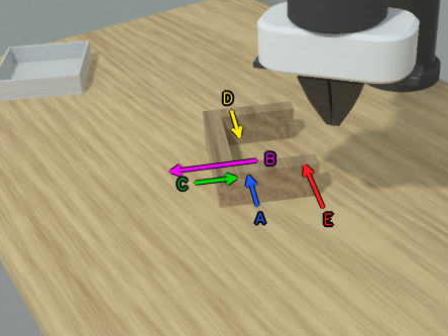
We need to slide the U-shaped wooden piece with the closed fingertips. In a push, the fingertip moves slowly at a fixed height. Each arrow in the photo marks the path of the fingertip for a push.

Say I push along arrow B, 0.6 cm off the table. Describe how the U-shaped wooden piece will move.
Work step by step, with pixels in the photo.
The push goes from [255, 160] to [171, 171].
In the photo, it goes mostly left.
The center of mass is at [244, 152]. Projected to the push's height, it's at [245, 161].
The push's line passes through the center of mass.
Pushing left, through the center of mass, slides it with almost no turn.
Answer: It slides along with almost no turn.
